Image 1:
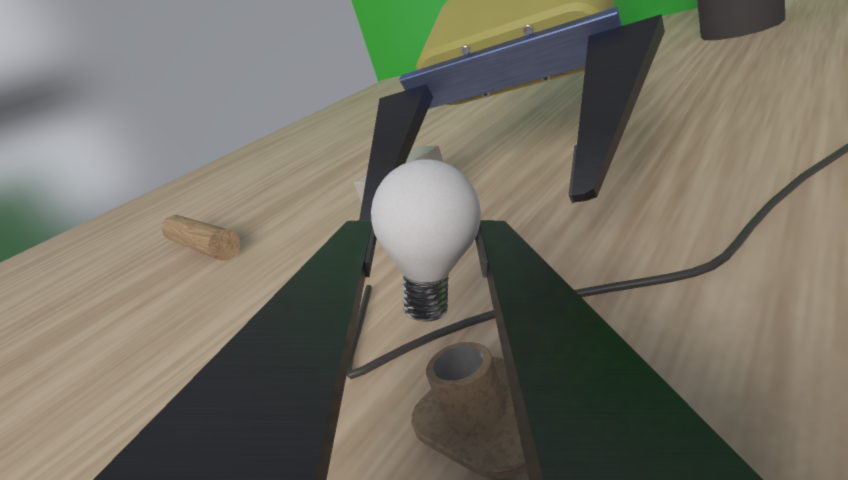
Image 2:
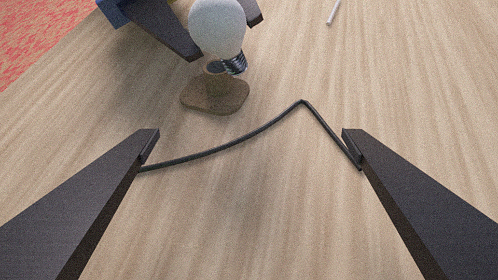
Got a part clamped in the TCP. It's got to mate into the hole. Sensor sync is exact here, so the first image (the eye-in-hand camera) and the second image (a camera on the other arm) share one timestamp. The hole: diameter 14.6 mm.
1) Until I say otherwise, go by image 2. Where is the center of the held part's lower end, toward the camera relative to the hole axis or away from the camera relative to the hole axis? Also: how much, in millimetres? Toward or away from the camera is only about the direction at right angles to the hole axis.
16 mm toward

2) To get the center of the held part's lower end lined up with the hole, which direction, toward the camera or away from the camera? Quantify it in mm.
16 mm away

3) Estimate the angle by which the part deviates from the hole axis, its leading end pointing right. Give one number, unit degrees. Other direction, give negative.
+16

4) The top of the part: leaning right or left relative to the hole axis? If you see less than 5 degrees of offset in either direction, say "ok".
left

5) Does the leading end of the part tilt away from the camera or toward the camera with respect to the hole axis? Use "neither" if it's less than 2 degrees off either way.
away

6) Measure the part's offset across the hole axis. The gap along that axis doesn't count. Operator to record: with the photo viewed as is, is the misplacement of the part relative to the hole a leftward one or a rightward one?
Rightward

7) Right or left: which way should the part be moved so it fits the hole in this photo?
left
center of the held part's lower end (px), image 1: (425, 310)
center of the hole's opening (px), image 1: (457, 362)
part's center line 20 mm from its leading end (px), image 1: (425, 252)
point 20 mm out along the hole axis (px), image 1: (437, 304)
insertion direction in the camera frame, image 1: [0.29, 0.87, 0.40]
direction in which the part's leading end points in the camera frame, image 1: [0.00, 0.90, 0.43]
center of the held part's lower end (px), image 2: (237, 68)
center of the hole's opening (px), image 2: (217, 66)
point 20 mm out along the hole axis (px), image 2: (213, 38)
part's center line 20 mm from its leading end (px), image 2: (225, 42)
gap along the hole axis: 8 mm
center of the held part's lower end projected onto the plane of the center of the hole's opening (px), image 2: (238, 79)
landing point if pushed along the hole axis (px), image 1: (432, 330)
